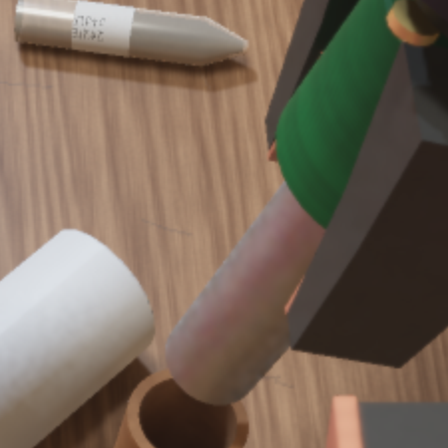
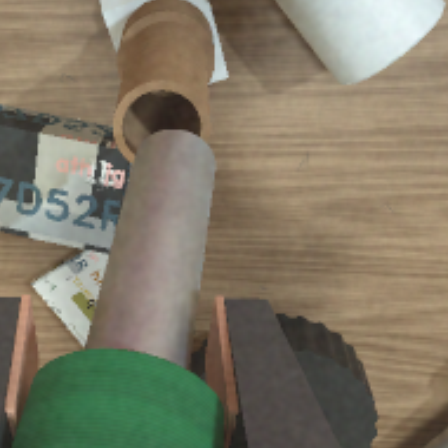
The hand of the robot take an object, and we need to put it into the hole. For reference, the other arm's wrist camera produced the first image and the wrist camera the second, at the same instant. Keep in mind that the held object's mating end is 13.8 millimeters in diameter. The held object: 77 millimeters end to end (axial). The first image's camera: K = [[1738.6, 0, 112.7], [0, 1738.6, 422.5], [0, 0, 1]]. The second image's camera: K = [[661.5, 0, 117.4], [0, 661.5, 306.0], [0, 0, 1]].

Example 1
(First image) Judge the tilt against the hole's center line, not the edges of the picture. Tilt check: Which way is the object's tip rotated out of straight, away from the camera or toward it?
The tip is rotated 2° away from the camera.
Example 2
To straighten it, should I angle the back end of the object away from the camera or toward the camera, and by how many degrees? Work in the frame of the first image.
Away from the camera, 2 degrees
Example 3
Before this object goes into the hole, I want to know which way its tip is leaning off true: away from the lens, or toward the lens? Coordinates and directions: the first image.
Away from the lens
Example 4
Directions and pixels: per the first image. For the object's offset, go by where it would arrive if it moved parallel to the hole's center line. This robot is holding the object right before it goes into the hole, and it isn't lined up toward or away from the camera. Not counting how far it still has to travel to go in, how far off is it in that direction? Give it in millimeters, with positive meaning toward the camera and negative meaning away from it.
-2.9 mm
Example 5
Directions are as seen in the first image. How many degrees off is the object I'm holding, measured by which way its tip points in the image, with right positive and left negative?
-11°
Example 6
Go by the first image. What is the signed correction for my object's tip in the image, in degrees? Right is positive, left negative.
11°
